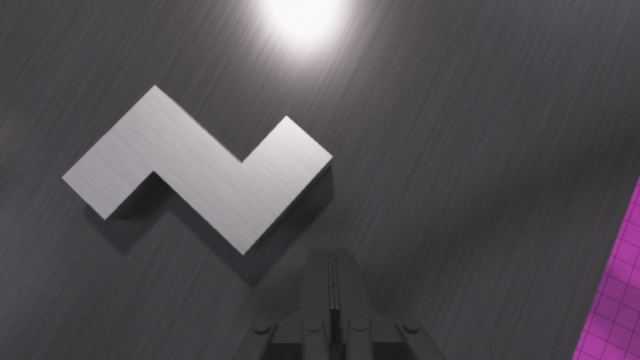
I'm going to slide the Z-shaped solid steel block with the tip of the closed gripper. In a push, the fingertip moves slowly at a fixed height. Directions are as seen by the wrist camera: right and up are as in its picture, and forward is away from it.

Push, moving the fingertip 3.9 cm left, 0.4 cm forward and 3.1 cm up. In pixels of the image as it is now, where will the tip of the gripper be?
(244, 198)

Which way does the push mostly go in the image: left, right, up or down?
left

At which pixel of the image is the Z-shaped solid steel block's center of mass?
(204, 170)

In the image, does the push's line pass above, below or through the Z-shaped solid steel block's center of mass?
Through it

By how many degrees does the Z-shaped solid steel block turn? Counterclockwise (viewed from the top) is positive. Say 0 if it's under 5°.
0
